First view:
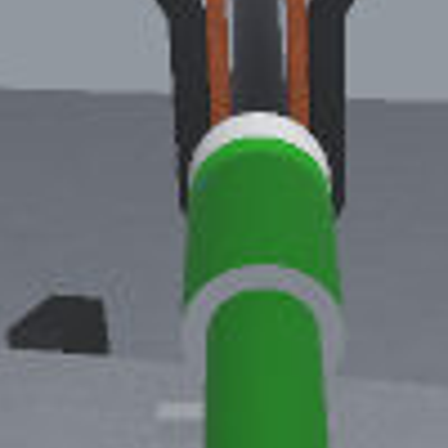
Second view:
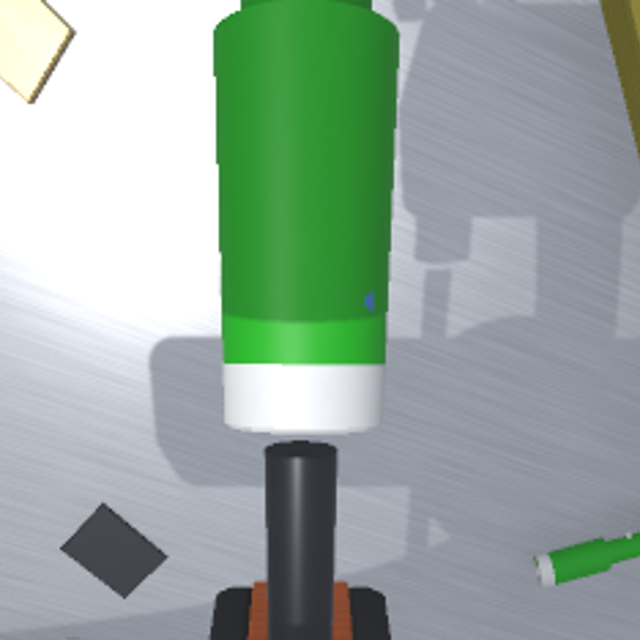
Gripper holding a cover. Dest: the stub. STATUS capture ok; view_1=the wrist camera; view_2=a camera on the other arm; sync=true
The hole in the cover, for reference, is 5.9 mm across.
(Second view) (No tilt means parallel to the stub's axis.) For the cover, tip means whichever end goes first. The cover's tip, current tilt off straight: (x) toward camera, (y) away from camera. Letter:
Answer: x
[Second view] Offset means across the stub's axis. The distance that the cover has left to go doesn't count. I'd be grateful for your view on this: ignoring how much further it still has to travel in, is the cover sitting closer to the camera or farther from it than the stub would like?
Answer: closer
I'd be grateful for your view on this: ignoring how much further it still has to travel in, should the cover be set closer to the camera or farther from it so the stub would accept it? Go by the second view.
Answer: farther
